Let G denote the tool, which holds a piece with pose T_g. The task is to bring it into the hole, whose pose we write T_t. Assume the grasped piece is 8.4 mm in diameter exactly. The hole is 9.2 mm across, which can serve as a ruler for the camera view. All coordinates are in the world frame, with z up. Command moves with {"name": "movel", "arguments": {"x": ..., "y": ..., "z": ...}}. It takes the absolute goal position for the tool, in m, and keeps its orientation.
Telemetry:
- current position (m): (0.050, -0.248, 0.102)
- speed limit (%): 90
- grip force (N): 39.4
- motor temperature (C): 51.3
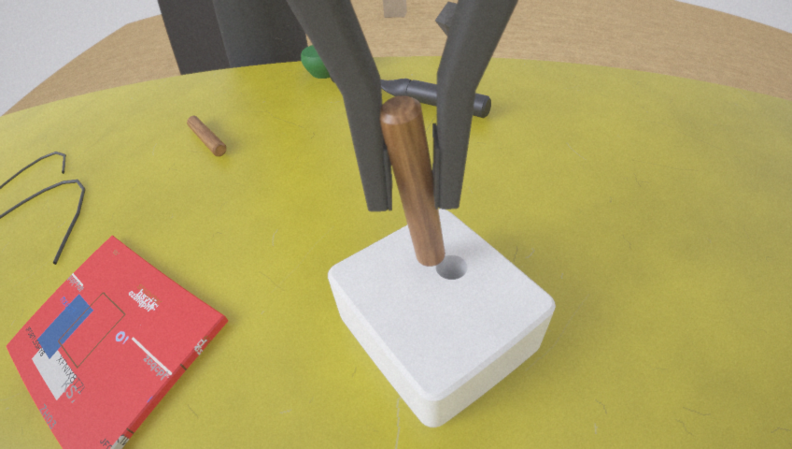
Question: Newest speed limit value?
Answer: 90%
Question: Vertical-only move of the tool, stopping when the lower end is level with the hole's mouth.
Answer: {"name": "movel", "arguments": {"x": 0.050, "y": -0.248, "z": 0.099}}
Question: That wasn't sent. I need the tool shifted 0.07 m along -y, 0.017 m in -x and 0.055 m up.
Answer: {"name": "movel", "arguments": {"x": 0.033, "y": -0.318, "z": 0.157}}
